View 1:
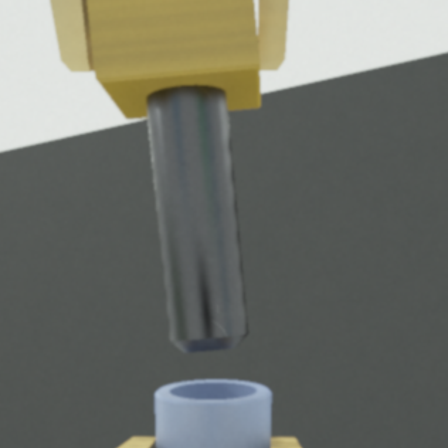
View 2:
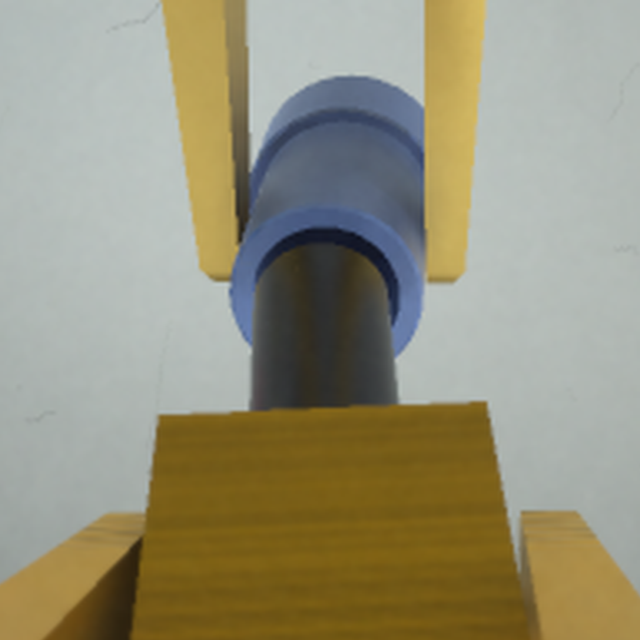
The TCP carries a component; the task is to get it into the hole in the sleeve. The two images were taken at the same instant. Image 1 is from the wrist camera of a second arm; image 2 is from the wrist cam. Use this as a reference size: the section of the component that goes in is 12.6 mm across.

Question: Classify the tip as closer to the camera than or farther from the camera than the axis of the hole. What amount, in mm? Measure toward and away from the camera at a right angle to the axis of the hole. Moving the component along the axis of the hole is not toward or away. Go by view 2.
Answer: closer, 3 mm
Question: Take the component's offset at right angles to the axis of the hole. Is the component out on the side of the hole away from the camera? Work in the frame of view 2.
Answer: No
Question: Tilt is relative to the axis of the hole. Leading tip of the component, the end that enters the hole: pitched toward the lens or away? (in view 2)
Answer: Toward the lens
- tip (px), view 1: [210, 349]
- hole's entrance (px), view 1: [213, 390]
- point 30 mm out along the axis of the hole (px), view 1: [211, 205]
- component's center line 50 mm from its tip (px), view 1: [179, 30]
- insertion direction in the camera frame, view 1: [0.00, 0.99, 0.16]
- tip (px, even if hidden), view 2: [320, 294]
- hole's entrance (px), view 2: [326, 296]
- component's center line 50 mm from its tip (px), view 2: [331, 623]
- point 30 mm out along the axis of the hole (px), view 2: [297, 431]
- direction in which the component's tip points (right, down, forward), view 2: [-0.09, -0.47, 0.88]
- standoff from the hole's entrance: 7 mm
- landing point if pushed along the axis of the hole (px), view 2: [327, 266]
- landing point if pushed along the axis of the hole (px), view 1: [211, 394]
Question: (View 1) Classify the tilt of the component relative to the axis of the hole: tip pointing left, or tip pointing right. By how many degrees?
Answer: right, 5°
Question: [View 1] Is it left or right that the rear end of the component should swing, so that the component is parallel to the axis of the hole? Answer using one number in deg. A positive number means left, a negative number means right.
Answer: -5
